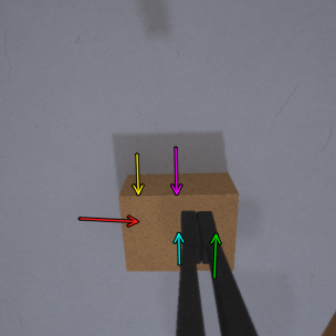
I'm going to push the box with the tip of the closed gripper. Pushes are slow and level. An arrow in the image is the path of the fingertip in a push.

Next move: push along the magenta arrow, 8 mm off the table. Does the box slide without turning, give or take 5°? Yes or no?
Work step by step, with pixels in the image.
The push goes from (175, 147) to (176, 193).
In the image, it goes mostly down.
The center of mass is at (178, 220). Projected to the push's height, it's at (178, 213).
The push's line passes through the center of mass.
Pushing down, through the center of mass, slides it with almost no turn.
Answer: Yes
